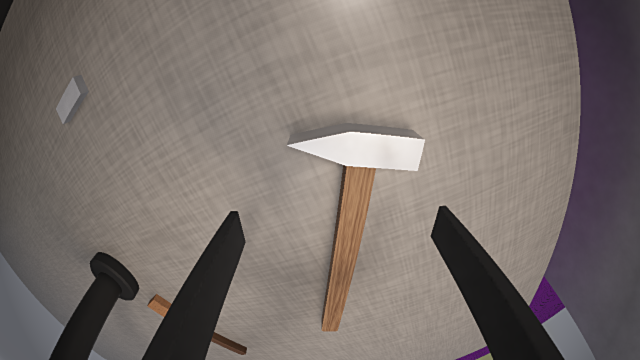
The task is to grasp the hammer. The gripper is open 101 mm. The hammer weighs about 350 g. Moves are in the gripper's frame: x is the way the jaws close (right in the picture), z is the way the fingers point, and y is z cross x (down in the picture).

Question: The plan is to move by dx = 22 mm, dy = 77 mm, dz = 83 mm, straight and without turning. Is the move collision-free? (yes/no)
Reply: no

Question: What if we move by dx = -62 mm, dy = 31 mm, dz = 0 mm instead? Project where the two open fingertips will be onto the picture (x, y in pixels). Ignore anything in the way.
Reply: [166, 260] and [319, 269]

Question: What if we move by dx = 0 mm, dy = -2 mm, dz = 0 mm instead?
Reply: [241, 224] and [435, 219]
